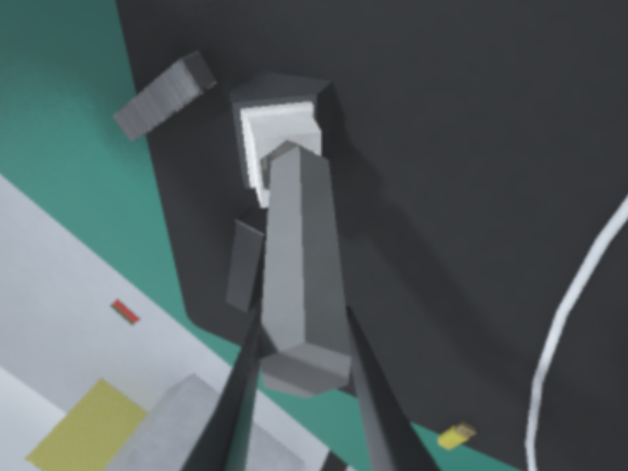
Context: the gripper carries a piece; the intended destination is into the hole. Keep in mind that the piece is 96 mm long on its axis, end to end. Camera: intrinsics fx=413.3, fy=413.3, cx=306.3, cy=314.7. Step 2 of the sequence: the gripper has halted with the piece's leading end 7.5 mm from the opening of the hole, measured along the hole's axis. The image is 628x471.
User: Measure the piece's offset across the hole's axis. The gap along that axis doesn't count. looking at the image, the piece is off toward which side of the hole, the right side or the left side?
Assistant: the right side
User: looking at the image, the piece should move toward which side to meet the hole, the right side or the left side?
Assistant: the left side
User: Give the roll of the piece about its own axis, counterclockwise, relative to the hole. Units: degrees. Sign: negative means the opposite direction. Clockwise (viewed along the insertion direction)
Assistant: 0
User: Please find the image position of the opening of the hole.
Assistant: [289, 171]
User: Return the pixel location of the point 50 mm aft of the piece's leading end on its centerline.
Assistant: [302, 256]
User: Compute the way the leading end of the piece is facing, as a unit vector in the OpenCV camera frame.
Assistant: [-0.03, -0.76, 0.65]
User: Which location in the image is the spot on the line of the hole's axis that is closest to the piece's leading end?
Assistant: [293, 180]
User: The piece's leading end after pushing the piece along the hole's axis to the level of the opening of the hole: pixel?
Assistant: [296, 167]
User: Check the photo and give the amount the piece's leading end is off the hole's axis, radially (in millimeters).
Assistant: 4 mm
